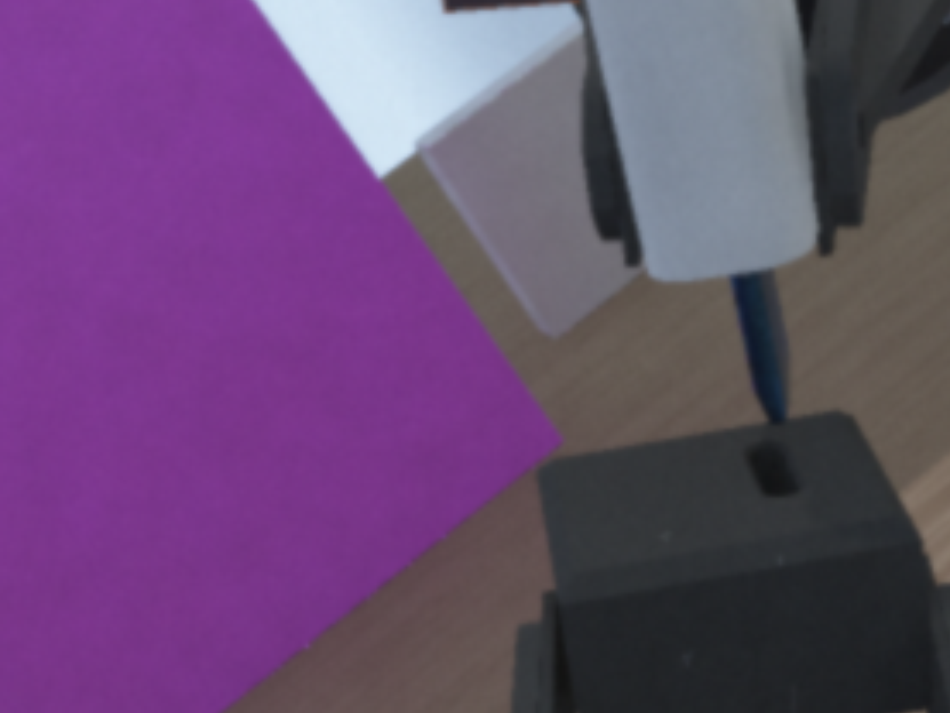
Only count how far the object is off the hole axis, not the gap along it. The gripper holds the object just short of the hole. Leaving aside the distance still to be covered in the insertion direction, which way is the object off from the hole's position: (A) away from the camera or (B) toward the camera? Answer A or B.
B

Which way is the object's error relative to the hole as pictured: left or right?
Right

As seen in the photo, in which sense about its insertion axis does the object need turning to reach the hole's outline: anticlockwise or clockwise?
anticlockwise

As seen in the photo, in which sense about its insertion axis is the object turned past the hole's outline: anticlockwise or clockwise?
clockwise

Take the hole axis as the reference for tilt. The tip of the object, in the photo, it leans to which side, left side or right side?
right

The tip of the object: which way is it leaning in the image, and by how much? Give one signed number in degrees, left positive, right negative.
-5.0°

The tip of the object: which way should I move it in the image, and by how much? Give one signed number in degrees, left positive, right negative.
5.0°
